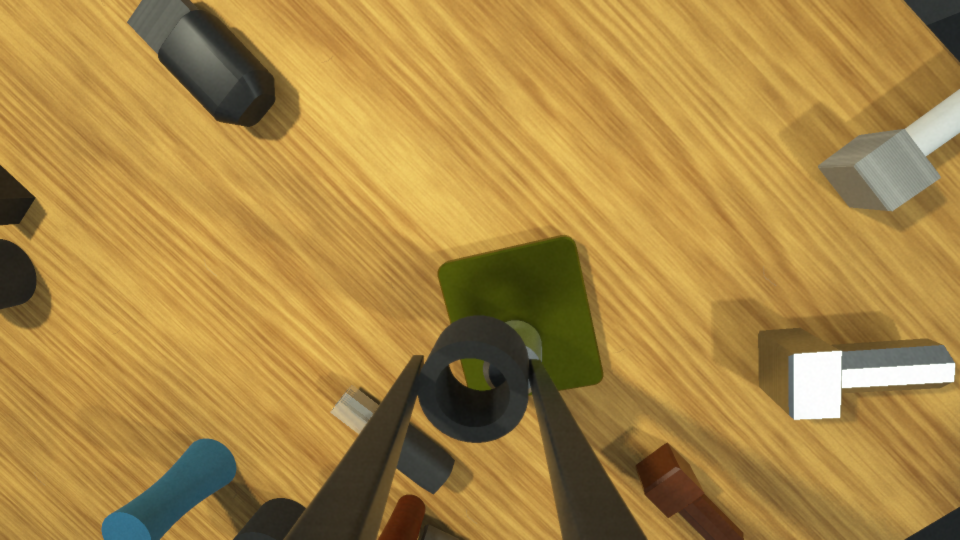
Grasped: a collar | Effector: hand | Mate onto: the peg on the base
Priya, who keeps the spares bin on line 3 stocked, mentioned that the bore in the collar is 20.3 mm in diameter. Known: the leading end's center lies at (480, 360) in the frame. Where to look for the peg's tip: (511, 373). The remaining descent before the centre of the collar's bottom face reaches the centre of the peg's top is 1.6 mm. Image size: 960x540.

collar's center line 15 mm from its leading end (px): (474, 383)
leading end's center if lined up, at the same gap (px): (511, 375)
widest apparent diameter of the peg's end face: 47 px
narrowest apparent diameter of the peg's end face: 43 px
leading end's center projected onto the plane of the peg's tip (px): (481, 358)
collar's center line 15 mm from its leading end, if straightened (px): (473, 381)
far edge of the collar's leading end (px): (471, 402)
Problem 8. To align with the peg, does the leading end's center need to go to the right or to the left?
right
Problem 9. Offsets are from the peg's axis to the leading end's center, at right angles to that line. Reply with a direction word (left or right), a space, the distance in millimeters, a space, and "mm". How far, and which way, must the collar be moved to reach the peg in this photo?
right 10.4 mm
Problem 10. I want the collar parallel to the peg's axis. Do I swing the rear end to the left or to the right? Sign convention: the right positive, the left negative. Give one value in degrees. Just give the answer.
-1
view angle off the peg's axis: 25°
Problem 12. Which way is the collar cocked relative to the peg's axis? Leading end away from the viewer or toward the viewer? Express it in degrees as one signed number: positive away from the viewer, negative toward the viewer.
-2
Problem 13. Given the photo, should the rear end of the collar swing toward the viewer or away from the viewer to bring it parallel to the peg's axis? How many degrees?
toward, 2°
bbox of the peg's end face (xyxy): [488, 350, 535, 394]
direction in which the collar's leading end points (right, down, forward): [0.11, -0.23, 0.97]
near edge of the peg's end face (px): (517, 351)
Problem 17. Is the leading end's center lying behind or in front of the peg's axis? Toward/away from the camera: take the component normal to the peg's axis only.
in front
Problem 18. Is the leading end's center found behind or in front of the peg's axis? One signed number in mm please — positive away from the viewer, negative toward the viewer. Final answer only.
-2.2
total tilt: 2°
